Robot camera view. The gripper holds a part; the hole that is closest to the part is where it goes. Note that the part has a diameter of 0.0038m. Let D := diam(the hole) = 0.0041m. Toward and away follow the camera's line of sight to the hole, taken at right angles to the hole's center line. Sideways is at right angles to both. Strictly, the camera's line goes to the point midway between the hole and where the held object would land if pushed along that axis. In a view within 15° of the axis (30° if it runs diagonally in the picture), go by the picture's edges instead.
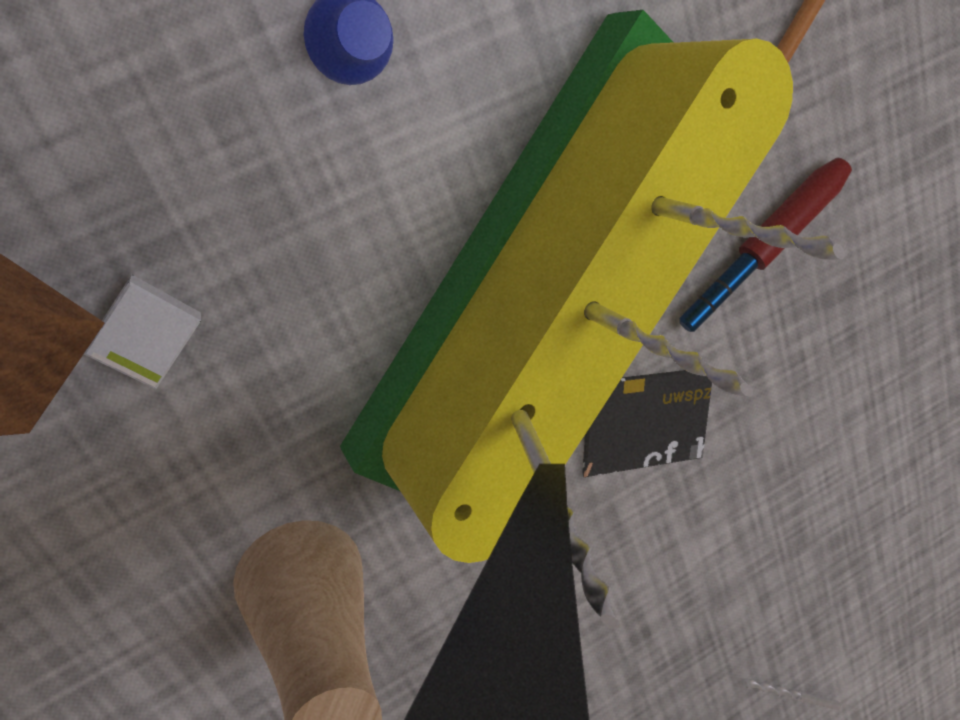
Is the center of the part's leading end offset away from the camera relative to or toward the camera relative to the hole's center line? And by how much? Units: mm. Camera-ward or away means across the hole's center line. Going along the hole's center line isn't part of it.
Toward, 1.4 mm
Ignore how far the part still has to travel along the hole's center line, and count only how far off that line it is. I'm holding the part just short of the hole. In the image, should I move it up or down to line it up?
up
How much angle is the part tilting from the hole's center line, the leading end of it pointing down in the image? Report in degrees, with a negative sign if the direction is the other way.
-12
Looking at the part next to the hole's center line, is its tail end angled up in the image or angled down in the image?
Down
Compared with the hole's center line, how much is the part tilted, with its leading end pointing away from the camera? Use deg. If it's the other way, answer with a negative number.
9
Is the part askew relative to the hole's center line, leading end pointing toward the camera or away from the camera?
Away
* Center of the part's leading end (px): [519, 416]
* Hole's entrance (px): [527, 413]
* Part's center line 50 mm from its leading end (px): [586, 567]
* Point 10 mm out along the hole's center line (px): [549, 432]
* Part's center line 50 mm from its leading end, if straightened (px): [662, 542]
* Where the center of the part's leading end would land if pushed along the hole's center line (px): [518, 415]
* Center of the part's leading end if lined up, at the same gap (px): [528, 414]
